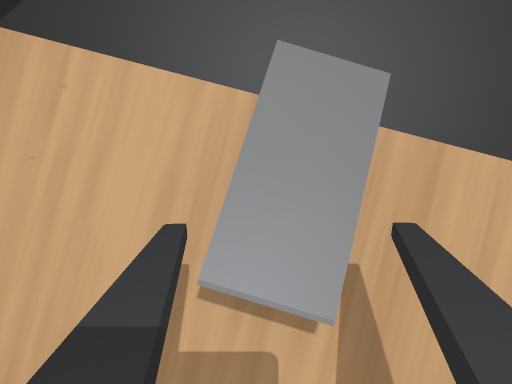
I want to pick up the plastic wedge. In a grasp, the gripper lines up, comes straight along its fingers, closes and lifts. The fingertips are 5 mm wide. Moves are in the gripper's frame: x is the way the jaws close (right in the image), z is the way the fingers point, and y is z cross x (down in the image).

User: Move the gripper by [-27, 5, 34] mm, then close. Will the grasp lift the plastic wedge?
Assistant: No.
